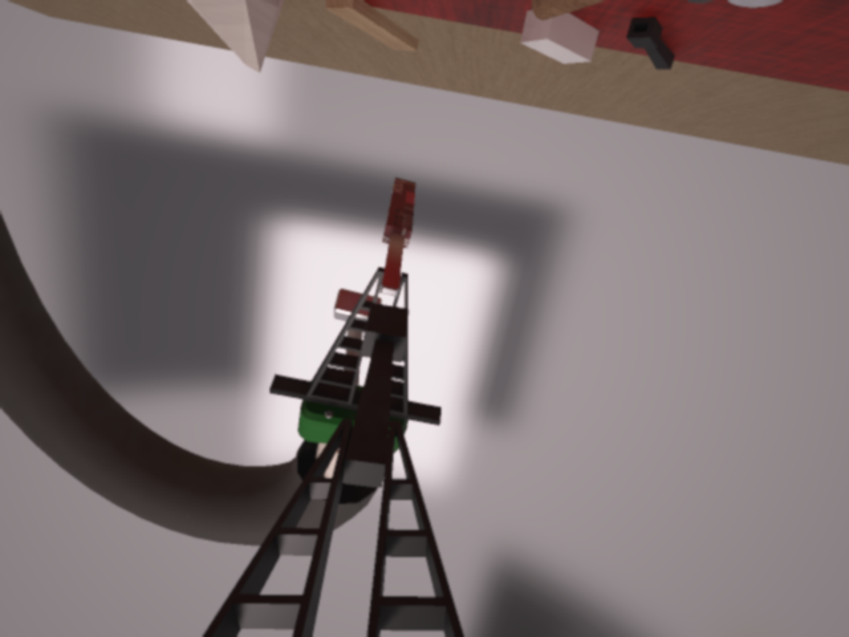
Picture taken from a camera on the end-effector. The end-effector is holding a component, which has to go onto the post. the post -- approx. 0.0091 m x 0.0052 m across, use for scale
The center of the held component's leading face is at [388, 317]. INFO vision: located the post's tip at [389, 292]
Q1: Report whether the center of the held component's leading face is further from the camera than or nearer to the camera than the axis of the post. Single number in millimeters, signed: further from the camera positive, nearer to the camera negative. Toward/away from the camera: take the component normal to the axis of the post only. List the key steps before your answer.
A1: Leading end at [388, 317], post at [389, 292]
Gap along the axis ≈ 25.1 mm
Pushed straight on, it lands at [392, 289]
Its miss has a component of 3.0 px nearer to the camera
Scale that way ≈ 1.72 px/mm
Offset = 3.0 / 1.72 = 1.7 mm
So: -1.7
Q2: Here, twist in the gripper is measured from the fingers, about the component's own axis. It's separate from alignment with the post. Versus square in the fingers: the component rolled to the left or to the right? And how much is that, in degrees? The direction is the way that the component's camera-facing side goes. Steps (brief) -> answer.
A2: Across its leading end, its midline runs from [369, 314] to [407, 320]
Square in the fingers, that would run from [369, 316] to [407, 318]
So it's rolled about 9° to the right
So: Right, 9°
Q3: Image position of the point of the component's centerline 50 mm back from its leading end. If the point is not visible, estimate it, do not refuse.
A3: [376, 395]
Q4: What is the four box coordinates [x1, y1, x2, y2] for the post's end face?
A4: [382, 288, 396, 295]
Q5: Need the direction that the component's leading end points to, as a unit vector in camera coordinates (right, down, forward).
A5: [0.02, -0.56, 0.83]
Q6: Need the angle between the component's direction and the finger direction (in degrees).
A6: 6°
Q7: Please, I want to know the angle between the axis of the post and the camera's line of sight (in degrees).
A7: 31°
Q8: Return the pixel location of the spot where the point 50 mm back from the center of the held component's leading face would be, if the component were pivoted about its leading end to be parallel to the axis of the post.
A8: [378, 395]
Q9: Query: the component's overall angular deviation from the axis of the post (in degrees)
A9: 1°
